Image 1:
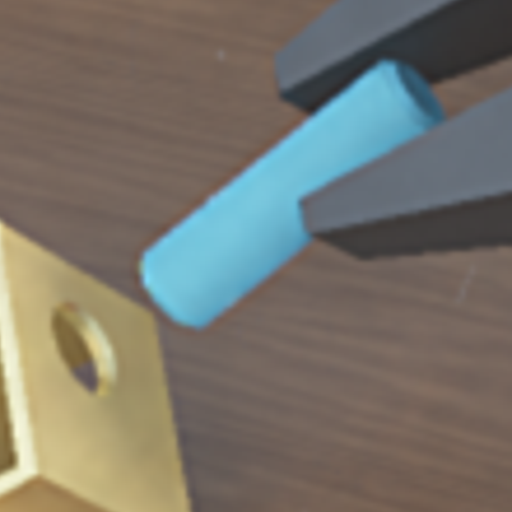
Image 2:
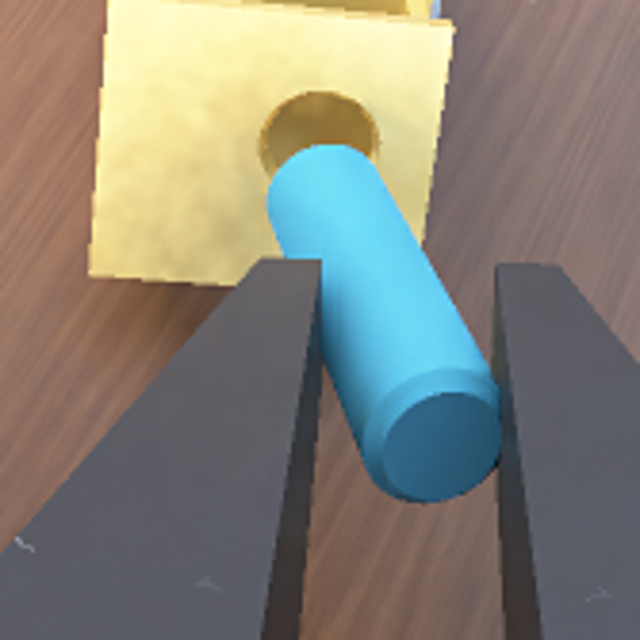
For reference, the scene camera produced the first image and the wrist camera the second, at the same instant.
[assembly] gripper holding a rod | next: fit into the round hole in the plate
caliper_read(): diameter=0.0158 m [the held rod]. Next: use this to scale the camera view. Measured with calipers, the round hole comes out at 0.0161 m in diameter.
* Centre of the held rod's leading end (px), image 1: (168, 295)
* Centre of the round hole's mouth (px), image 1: (84, 348)
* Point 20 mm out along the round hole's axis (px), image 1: (177, 300)
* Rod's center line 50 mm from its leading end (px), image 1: (389, 117)
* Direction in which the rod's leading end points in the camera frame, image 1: [-0.71, 0.60, 0.37]
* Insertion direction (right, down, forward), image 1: [-0.77, 0.44, 0.46]
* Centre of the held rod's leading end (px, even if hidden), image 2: (322, 192)
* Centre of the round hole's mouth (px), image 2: (319, 146)
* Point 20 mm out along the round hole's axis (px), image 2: (322, 212)
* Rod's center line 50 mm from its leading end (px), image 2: (424, 407)
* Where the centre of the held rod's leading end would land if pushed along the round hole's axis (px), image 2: (318, 127)
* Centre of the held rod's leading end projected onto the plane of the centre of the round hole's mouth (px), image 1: (73, 345)
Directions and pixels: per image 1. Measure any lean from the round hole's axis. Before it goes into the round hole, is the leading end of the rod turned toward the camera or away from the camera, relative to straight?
toward
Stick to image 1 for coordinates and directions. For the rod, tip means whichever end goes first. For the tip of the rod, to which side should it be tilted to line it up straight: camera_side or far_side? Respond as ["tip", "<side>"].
["tip", "far_side"]
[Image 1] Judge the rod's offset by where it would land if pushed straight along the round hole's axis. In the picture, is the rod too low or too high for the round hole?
It's too high in the picture.
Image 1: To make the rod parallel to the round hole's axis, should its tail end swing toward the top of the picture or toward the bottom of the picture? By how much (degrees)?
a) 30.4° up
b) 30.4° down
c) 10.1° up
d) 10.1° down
d
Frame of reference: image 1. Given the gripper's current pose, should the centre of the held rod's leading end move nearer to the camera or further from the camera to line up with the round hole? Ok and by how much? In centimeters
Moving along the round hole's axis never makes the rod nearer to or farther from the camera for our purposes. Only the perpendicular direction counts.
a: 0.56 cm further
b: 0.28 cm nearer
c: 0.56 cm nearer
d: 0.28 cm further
d
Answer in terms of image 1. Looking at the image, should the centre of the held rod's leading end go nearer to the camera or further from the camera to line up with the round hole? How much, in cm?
Further, 0.28 cm
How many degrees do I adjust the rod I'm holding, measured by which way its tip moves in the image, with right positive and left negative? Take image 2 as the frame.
11.0°
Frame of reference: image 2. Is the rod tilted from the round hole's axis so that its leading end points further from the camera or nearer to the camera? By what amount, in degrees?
Further, 0.7°
